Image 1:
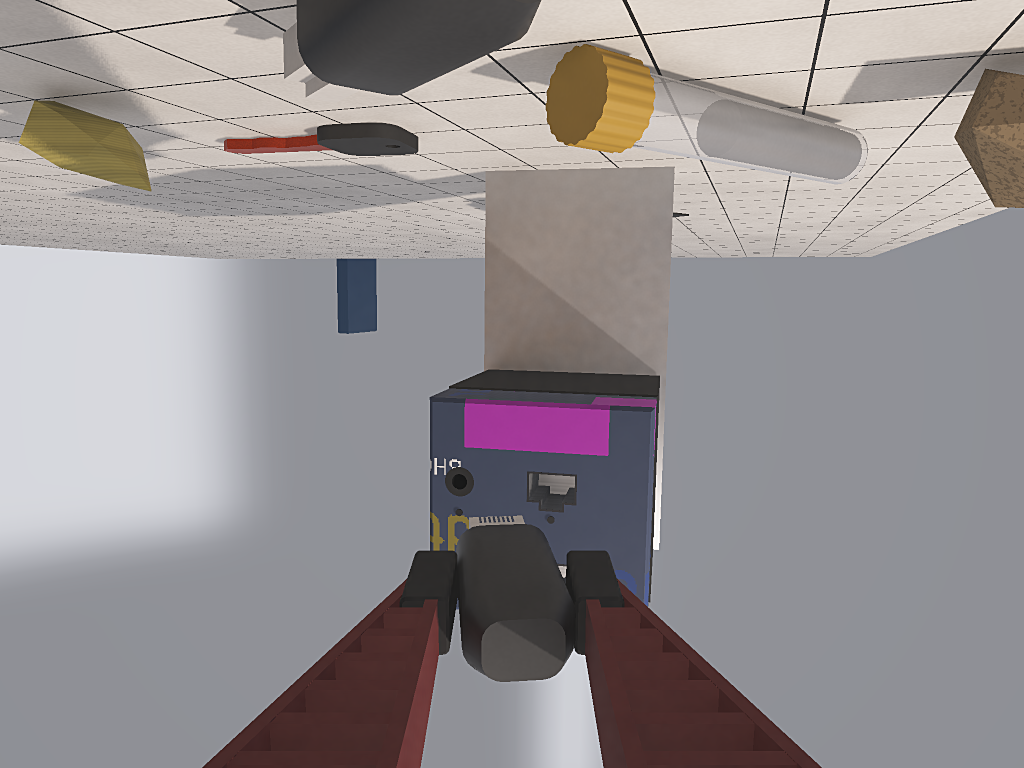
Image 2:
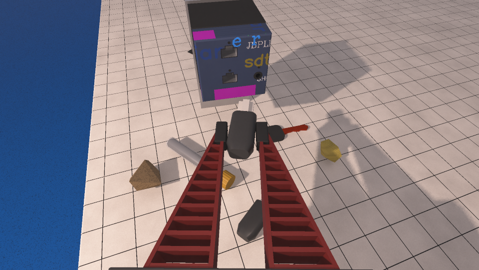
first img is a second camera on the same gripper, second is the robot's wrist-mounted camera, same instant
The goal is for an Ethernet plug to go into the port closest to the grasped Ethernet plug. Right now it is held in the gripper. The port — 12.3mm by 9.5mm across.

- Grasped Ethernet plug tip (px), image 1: (495, 530)
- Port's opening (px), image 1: (551, 488)
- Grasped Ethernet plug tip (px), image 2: (246, 104)
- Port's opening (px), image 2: (229, 78)
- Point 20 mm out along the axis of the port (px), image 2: (234, 93)
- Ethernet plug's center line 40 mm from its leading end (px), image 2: (240, 143)
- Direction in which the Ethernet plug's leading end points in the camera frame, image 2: [0.12, -0.73, 0.67]
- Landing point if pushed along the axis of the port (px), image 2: (237, 77)
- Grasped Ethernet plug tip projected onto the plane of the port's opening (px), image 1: (526, 487)
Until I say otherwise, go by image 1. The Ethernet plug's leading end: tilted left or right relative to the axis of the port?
Left
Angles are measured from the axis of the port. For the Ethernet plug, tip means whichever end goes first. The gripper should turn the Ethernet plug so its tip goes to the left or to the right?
So the tip goes to the right.
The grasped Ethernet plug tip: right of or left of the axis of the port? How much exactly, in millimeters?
Left, 6.8 mm
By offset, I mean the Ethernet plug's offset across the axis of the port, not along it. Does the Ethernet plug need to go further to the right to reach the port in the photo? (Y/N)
Y
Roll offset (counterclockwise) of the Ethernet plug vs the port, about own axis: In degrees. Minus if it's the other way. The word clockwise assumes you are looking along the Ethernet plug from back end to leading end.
0
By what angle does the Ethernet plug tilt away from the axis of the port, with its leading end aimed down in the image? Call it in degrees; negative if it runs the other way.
-2
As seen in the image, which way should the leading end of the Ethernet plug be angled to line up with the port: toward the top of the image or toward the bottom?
bottom
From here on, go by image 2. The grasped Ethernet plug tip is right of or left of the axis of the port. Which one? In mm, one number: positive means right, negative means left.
6.6
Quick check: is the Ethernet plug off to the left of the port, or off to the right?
It's off to the right.
